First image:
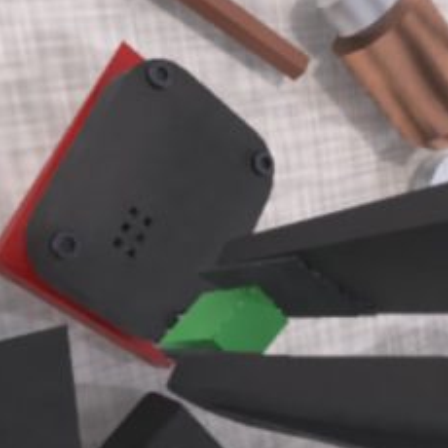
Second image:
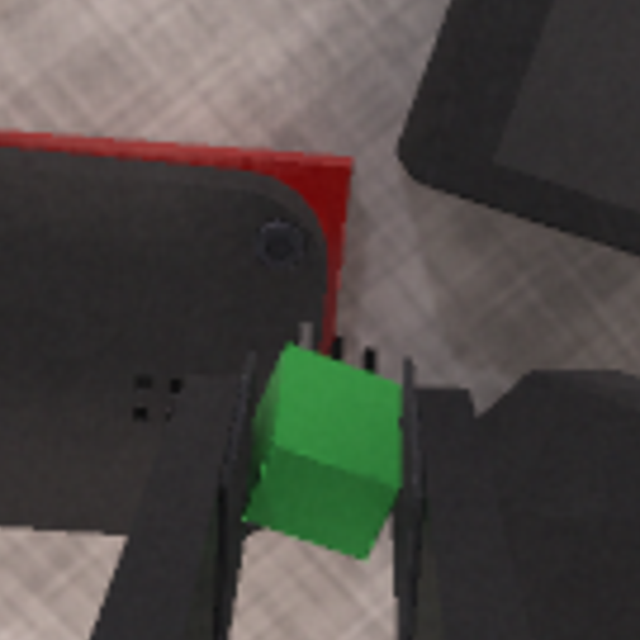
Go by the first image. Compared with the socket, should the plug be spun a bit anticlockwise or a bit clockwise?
anticlockwise
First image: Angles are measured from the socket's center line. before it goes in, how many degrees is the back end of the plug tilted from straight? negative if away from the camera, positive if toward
+6.3°
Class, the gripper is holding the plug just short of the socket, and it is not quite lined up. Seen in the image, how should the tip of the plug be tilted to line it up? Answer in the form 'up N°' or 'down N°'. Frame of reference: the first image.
up 4.7°
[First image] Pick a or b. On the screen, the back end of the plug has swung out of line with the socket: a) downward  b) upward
b
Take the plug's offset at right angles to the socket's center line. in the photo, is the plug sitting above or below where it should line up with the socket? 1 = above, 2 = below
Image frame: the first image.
2
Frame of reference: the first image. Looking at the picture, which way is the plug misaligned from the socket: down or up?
Down
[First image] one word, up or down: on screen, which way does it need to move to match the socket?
up
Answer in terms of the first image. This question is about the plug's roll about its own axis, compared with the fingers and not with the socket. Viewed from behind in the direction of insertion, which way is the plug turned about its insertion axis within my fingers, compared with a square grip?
Clockwise
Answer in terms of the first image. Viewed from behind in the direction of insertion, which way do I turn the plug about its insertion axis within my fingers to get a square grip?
Anticlockwise
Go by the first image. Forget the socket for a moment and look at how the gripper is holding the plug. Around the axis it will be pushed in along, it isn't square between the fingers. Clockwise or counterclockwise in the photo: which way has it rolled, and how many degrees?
clockwise, 18.9 degrees
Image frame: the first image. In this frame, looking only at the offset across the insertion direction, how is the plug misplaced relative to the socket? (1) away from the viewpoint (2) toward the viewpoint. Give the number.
1
